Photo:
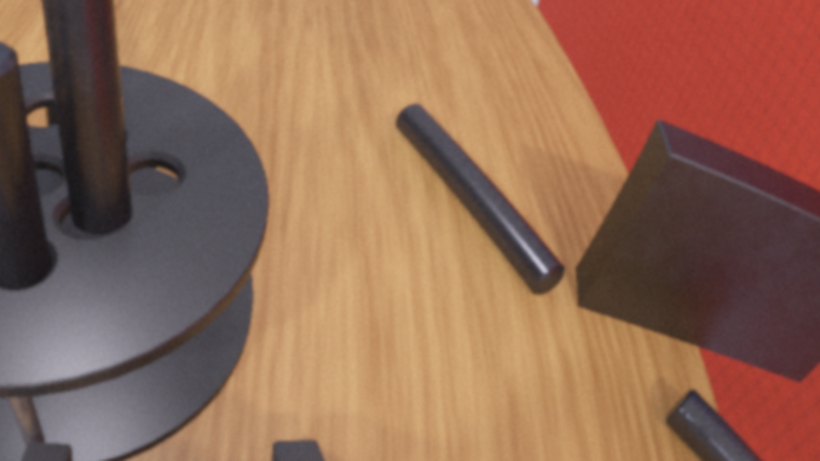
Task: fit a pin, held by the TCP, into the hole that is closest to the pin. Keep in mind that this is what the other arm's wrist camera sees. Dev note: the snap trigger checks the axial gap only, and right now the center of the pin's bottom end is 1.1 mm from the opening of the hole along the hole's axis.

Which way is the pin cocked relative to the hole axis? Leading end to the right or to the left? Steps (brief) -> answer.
Leading end at (102, 220)
30 mm back along its center line: (87, 92)
If it were straight, that would be at (93, 105)
The difference has a component of 4.2 px to the left
At about 5.28 px/mm, that's 4.2 / 5.28 = 0.8 mm
Its rear end leans asin(0.8 / 30) = 2° that way, so its leading end points to the right
So: Right

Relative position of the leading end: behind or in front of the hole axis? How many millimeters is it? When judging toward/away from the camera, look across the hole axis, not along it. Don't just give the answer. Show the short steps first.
Leading end at (102, 220), hole at (89, 213)
Gap along the axis ≈ 1.1 mm
Pushed straight in, it lands at (103, 224)
Its miss has a component of 11.4 px toward the viewer
Scale that way ≈ 3.15 px/mm
Offset = 11.4 / 3.15 = 3.6 mm
So: 3.6 mm in front

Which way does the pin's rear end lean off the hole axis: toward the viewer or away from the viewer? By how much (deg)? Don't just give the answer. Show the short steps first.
If it were straight, the pin would be seen about 46° from end-on
It's seen about 56° from end-on
Its rear end leans 56 - 46 = 10° away from the viewer, so its leading end points toward the viewer
So: 10 degrees away

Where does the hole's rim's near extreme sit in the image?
(90, 235)

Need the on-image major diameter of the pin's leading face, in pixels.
50

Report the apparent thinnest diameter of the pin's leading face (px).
28

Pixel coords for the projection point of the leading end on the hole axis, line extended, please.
(88, 210)
